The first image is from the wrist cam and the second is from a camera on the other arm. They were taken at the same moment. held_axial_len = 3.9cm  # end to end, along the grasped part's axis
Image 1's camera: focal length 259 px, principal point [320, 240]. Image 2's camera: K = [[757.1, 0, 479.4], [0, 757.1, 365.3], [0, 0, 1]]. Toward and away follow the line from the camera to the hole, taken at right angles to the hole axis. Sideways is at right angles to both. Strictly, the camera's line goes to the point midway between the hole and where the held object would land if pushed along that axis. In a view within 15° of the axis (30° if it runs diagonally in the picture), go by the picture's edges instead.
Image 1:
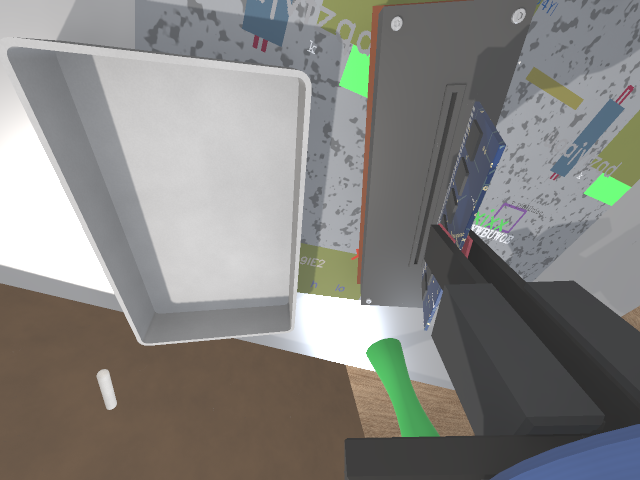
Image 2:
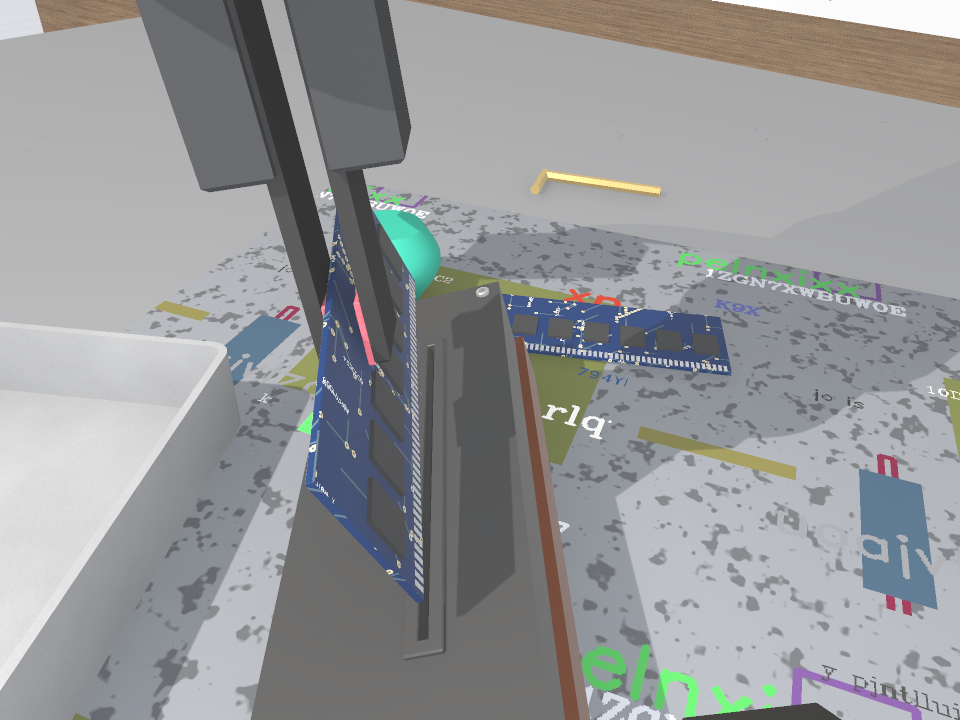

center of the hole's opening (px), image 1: [431, 195]
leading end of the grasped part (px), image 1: [443, 209]
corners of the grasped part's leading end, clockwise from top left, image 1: [472, 108], [476, 108], [425, 271], [422, 270]
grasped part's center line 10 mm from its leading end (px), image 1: [444, 222]
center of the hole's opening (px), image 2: [427, 460]
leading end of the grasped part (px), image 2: [415, 409]
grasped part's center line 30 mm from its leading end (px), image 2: [353, 319]
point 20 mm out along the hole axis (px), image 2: [403, 398]
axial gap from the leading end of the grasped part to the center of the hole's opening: 16.1 mm
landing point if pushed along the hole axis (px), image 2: [434, 458]
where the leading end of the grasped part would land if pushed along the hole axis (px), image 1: [434, 195]

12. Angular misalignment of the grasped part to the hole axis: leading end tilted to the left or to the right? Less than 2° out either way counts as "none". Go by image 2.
right

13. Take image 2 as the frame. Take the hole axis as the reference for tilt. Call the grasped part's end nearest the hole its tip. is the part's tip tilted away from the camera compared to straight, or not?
yes

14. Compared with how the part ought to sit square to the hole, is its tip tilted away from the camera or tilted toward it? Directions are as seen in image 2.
Away from the camera

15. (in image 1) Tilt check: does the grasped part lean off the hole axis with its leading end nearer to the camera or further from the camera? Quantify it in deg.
nearer, 0.9°

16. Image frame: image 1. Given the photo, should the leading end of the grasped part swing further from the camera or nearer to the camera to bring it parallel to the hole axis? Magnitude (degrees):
further, 0.9°
